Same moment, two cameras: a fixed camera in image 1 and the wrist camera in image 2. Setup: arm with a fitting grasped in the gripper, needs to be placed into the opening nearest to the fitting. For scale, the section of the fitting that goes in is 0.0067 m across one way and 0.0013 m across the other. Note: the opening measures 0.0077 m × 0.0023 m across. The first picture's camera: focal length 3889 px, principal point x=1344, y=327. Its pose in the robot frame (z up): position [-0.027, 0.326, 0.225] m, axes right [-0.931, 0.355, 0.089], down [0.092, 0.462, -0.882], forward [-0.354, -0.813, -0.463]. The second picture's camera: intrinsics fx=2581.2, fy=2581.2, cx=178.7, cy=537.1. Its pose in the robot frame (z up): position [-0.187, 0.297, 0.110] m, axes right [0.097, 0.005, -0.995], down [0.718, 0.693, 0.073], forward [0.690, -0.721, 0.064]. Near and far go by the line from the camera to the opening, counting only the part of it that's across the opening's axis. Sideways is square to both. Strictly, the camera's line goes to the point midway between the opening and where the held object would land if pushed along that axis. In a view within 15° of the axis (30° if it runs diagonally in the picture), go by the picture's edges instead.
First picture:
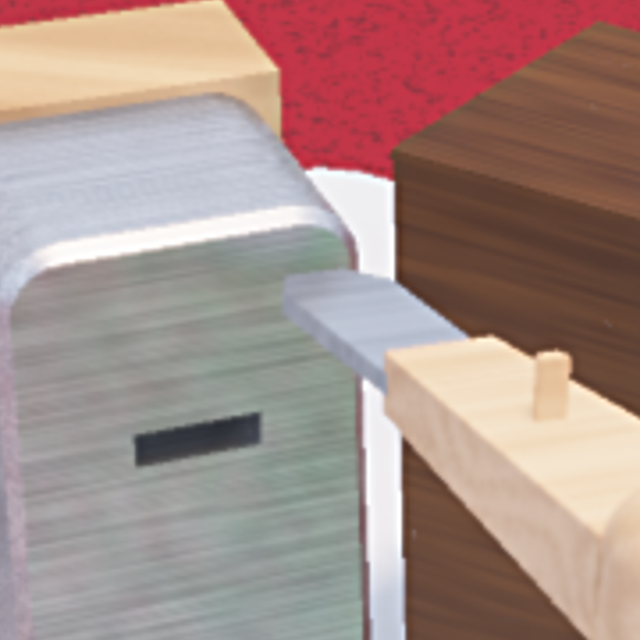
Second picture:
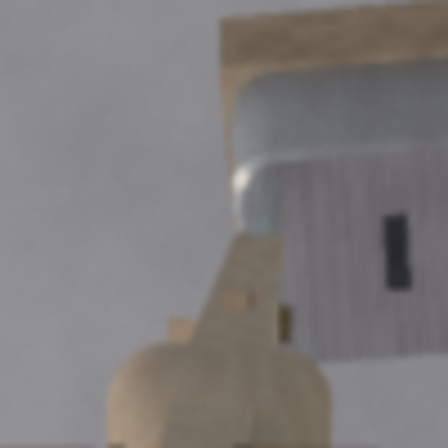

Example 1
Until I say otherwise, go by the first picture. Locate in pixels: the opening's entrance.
x=198, y=439
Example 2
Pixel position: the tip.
x=314, y=277
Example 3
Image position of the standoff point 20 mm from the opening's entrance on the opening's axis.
x=305, y=601
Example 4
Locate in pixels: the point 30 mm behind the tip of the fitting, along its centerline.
x=551, y=463
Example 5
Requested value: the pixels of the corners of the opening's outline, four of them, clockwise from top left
x=133, y=435, x=260, y=411, x=262, y=444, x=135, y=468
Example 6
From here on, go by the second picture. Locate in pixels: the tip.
x=272, y=202
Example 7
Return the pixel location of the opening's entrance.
x=397, y=252
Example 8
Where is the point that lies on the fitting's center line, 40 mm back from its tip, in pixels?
x=234, y=388
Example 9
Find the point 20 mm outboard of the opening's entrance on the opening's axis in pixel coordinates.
x=411, y=363
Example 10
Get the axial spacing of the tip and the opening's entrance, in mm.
1.9 mm
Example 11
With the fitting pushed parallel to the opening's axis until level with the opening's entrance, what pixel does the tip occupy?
x=272, y=192
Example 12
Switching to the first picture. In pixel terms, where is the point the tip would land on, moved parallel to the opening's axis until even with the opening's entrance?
x=304, y=264
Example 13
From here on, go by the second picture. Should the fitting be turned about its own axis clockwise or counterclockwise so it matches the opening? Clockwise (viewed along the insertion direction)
counterclockwise
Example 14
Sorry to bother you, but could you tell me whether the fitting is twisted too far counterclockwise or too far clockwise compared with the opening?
Clockwise
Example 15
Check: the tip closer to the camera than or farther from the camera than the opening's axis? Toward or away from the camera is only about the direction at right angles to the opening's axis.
closer
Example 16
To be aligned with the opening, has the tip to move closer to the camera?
no
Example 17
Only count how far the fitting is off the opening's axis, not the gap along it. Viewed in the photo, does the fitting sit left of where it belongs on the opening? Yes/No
Yes
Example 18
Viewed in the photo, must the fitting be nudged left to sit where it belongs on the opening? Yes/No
No
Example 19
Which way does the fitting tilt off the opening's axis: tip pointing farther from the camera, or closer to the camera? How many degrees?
farther, 7°
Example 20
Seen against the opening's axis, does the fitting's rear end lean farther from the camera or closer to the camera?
closer
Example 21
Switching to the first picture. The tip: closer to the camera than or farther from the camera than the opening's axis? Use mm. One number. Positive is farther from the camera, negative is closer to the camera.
-6.3
